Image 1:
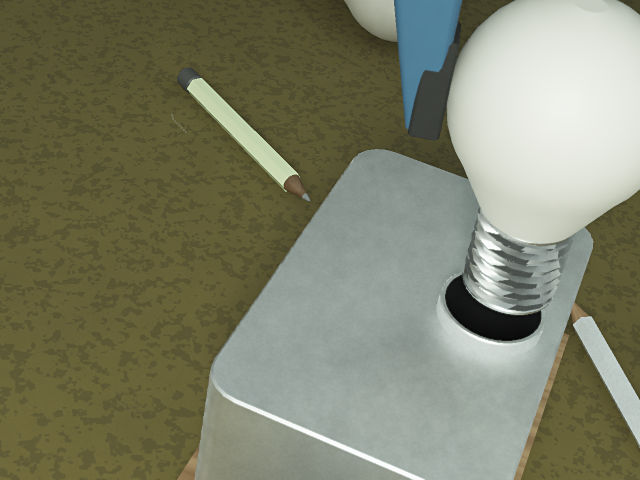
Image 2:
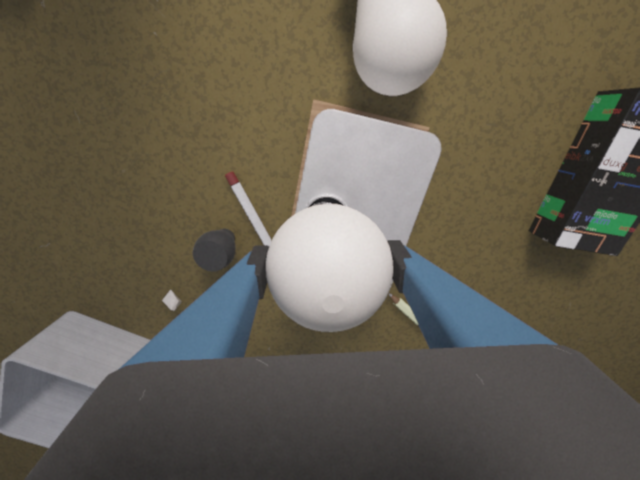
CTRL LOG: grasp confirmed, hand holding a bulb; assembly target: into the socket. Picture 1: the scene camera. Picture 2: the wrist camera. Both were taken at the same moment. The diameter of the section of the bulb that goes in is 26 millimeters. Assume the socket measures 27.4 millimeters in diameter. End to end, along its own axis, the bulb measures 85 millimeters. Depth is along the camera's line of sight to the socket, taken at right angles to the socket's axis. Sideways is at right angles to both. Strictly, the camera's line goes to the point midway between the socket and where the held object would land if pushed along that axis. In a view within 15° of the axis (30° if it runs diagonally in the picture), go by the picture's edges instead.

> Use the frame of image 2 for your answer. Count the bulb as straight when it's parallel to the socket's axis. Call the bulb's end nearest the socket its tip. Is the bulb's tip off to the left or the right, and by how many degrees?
The left, 3°
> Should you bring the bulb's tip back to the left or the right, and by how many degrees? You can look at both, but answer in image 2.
The right, 3°
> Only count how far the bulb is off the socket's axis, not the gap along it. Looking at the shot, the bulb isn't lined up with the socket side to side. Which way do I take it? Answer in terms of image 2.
Right
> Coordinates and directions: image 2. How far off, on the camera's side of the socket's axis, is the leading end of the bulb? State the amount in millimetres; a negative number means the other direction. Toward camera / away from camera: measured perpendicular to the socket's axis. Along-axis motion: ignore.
0
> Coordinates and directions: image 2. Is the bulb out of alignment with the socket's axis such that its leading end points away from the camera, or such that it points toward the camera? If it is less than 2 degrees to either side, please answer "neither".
neither
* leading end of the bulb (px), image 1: (507,284)
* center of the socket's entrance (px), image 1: (493,305)
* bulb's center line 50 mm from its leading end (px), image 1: (552,133)
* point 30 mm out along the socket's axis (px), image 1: (523,223)
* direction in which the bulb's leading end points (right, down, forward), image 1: [-0.11, 0.76, 0.64]
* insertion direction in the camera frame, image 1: [-0.16, 0.75, 0.64]
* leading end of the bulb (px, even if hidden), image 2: (323,221)
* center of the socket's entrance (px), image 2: (326,217)
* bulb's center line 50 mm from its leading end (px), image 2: (327,258)
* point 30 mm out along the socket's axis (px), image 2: (326,234)
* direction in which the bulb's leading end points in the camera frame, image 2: [-0.03, -0.40, 0.91]
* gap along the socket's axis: 8 mm
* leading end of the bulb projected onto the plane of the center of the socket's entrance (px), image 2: (323,217)
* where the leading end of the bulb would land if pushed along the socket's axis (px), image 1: (499,307)
